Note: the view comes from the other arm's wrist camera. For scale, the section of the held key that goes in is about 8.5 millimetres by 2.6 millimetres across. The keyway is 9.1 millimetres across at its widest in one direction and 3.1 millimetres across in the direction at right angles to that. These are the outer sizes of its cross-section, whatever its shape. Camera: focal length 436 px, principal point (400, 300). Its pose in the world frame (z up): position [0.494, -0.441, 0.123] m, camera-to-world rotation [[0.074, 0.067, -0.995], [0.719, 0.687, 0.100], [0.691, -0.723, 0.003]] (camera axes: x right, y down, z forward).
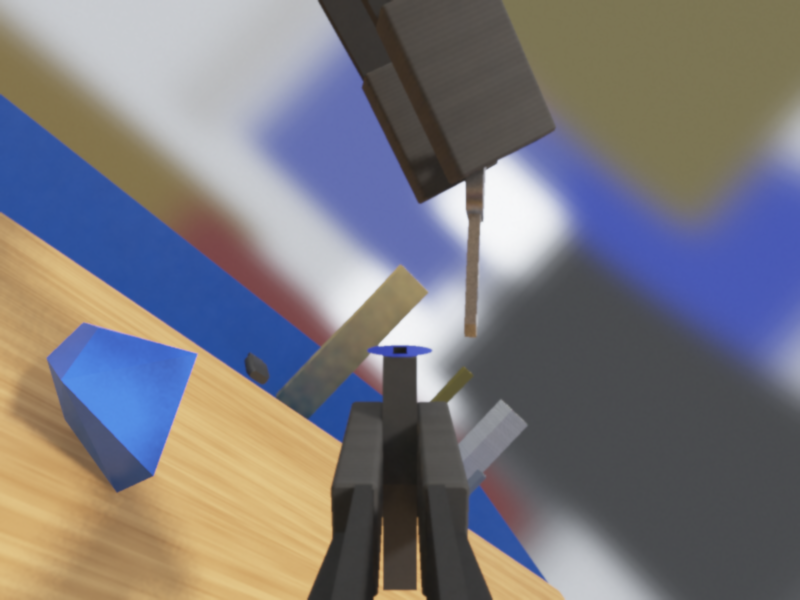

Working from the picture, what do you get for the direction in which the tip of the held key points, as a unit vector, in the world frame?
[0.07, 0.66, -0.75]

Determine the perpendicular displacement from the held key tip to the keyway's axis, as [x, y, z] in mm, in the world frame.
[-1.5, -11.2, -10.7]

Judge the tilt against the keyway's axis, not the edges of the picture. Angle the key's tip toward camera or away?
away

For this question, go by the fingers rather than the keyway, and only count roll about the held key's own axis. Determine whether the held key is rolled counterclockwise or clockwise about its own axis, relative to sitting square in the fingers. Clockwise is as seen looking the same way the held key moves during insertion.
Clockwise

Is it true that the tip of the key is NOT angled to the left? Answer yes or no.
no

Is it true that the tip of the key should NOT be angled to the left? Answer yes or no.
yes

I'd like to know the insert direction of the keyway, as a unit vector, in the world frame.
[0.00, 0.69, -0.72]

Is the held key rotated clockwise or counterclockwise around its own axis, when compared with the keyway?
Clockwise

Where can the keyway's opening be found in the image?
(400, 350)

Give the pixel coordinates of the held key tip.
(470, 336)

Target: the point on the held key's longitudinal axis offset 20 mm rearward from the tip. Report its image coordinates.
(474, 246)

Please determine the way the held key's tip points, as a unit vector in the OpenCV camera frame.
[-0.04, 1.00, -0.01]

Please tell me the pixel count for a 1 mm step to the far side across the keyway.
0.9

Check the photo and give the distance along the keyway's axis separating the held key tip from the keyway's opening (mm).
3 mm

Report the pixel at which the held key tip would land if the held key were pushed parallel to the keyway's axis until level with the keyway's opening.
(470, 350)
